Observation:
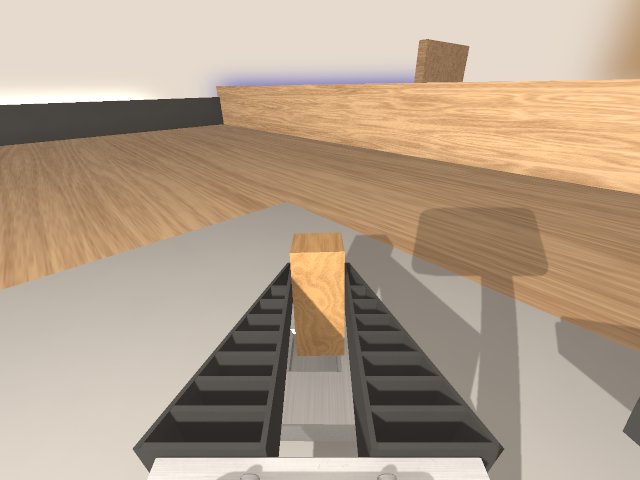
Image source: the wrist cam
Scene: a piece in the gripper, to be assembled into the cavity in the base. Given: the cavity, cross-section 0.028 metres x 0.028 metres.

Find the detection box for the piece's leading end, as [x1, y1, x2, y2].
[297, 324, 344, 356]
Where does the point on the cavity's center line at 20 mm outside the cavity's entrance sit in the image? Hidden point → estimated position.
(313, 324)
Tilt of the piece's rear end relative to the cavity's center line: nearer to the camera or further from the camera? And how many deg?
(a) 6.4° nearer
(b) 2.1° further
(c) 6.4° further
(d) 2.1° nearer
c
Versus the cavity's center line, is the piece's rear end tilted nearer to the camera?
No
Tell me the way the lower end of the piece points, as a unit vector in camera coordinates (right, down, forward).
[0.03, 0.93, 0.37]
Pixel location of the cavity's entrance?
(313, 348)
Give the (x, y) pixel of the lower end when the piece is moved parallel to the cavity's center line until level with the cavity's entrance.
(320, 345)
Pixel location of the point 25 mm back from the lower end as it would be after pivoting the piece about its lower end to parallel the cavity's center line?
(320, 307)
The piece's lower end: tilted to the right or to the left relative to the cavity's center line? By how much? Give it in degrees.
Right, 0.9°
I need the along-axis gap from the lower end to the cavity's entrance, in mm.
5.0 mm
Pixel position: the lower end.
(320, 339)
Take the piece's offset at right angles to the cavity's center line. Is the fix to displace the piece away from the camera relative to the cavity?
No
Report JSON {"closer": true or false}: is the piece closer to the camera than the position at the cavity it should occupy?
{"closer": false}
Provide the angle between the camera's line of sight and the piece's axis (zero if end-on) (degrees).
49.1°
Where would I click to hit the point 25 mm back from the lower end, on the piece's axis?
(319, 304)
